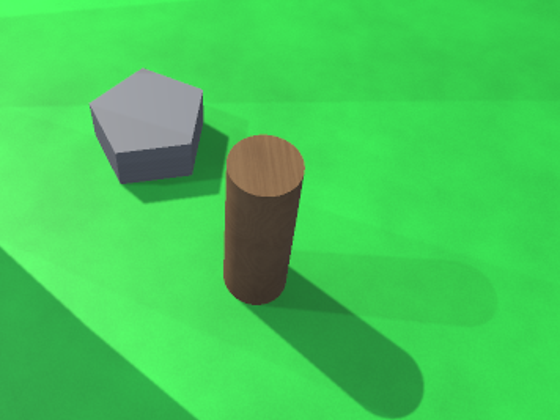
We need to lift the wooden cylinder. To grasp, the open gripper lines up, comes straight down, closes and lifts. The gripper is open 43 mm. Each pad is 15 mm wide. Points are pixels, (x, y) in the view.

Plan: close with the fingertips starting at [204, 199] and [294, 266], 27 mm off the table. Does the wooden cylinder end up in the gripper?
Yes.
